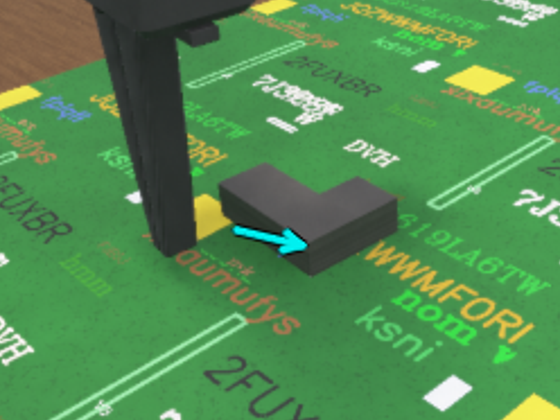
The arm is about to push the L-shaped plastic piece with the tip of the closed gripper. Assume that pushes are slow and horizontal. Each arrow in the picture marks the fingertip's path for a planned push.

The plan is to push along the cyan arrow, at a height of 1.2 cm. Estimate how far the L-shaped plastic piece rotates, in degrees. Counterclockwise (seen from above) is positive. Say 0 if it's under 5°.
12
